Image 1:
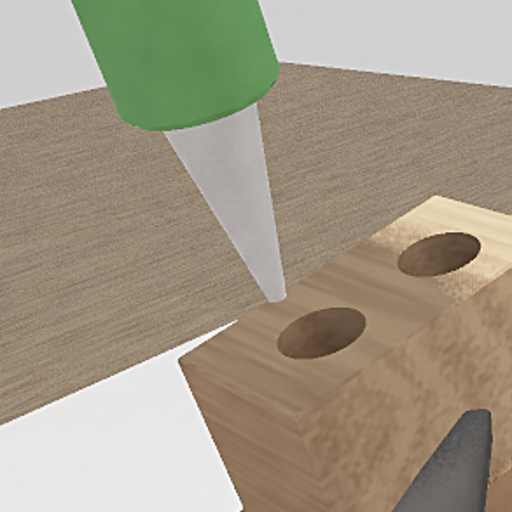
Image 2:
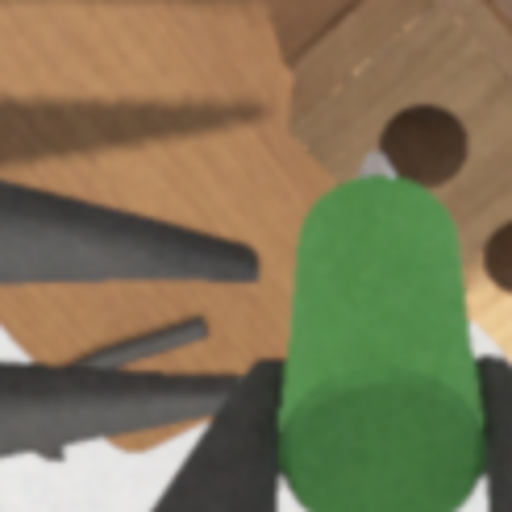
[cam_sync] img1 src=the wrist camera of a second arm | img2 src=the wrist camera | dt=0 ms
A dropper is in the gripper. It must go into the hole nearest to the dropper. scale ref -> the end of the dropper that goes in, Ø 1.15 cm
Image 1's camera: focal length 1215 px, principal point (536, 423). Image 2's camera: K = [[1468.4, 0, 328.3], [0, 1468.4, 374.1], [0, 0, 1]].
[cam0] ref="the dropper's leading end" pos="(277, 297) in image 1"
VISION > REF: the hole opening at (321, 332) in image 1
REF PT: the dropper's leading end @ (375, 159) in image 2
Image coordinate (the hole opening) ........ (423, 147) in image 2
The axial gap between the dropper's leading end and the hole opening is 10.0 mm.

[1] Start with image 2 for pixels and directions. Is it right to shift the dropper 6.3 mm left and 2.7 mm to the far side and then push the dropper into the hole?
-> Not yet. That move goes the wrong way. Move the dropper 6.3 mm right and 2.7 mm to the far side. Then guide it straight in.
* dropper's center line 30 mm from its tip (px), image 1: (190, 65)
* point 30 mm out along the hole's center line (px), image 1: (247, 123)
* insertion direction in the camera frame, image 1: [0.19, 0.78, 0.59]
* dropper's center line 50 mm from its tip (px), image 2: (379, 350)
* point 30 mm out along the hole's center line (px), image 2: (431, 242)
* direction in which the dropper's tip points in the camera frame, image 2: [0.02, -0.50, 0.86]
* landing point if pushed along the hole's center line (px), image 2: (375, 131)
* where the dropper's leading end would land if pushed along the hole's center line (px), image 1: (301, 362)
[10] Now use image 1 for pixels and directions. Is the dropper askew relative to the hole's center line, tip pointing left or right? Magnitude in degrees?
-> 0°
